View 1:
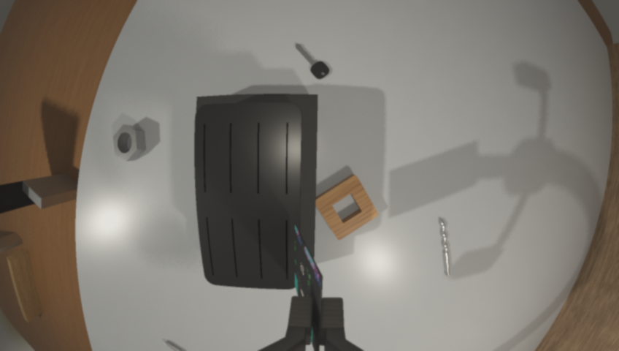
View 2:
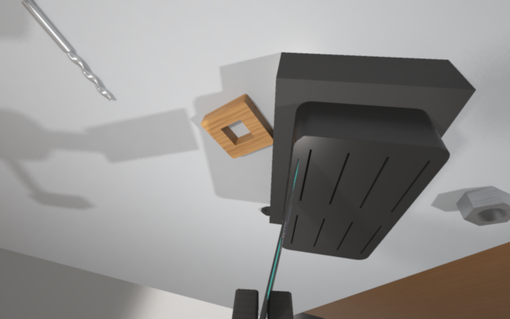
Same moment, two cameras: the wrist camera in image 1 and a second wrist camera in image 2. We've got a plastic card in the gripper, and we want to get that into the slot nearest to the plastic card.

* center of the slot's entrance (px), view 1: (286, 251)
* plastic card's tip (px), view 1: (295, 256)
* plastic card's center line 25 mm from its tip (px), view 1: (300, 270)
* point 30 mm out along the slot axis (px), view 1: (285, 268)
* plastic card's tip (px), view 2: (294, 185)
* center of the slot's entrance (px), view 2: (304, 178)
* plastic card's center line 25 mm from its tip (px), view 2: (286, 219)
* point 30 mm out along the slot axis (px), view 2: (304, 216)
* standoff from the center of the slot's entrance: 8.2 mm
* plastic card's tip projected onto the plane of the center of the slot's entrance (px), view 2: (294, 176)
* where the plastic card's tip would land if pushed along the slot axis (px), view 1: (295, 252)
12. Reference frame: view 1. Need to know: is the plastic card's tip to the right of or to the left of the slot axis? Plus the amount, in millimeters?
7.1 mm right
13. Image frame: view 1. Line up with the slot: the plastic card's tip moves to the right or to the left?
left
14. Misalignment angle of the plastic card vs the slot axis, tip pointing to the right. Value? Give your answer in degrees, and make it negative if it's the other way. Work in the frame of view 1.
-7.4
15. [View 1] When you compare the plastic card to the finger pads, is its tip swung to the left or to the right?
left
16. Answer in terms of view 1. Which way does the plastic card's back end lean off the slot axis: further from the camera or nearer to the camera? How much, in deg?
2.8° nearer
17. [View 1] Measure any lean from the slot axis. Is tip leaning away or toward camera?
away
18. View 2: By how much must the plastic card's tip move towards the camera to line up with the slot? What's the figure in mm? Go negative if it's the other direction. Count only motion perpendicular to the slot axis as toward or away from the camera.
-1.5
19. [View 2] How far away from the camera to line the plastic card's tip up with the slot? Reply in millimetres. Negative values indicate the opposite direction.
1.5
